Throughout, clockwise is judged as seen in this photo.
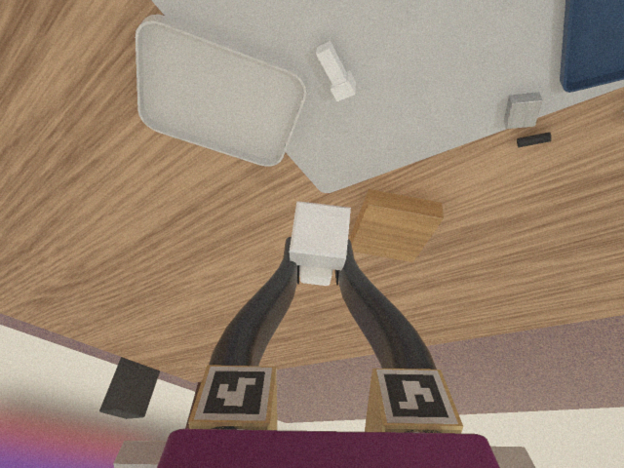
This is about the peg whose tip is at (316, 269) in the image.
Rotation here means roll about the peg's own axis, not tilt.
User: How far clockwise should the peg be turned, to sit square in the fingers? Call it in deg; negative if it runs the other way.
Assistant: -6.0
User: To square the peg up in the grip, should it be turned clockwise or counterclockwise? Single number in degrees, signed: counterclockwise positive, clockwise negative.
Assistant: 6.0
